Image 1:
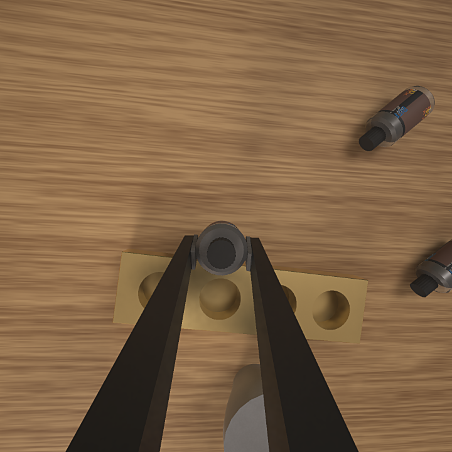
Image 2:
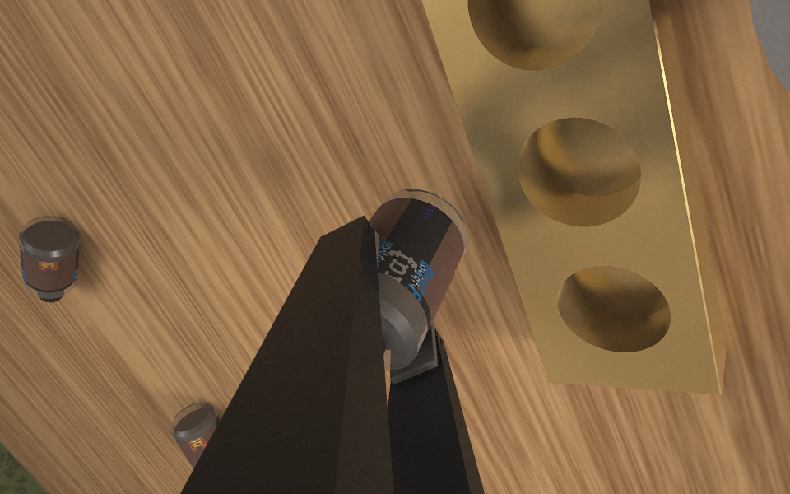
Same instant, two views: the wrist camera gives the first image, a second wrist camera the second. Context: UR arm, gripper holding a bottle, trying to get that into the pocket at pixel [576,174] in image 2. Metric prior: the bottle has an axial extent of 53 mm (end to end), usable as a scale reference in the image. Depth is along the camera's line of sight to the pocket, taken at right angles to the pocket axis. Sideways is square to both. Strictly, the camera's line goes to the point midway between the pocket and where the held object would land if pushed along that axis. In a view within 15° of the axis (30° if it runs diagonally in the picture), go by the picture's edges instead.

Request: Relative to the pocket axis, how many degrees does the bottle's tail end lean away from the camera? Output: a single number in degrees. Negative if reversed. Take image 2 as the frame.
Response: +1
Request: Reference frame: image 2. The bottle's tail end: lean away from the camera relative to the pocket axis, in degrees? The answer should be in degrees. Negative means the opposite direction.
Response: +1
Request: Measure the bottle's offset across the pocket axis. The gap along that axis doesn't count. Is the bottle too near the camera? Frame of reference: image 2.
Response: No
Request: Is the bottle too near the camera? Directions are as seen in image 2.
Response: No
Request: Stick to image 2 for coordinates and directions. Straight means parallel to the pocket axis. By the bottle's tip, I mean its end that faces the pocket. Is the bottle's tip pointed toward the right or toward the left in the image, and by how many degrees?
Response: Toward the left, 6°
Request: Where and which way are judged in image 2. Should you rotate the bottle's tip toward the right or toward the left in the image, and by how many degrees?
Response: Toward the right, 6°
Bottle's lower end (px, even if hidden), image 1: (221, 240)
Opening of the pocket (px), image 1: (220, 299)
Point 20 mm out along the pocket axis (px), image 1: (223, 309)
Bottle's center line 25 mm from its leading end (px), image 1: (221, 245)
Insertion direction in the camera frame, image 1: [-0.11, -0.02, 0.99]
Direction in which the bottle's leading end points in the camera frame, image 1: [-0.01, -0.06, 1.00]
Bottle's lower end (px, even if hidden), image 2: (424, 225)
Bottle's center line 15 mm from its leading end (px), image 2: (403, 261)
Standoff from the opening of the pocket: 7.9 mm
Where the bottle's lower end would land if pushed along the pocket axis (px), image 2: (436, 210)
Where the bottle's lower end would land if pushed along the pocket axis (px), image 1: (220, 239)
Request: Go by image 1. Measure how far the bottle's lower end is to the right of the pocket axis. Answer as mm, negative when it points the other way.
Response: +0.4
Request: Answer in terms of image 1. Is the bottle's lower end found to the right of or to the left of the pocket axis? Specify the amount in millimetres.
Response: Right, 0.4 mm
